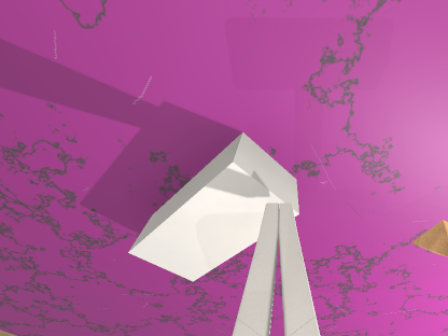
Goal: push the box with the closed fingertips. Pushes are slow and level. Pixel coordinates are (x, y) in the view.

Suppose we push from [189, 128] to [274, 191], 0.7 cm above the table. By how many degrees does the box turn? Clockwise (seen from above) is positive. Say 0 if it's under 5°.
40
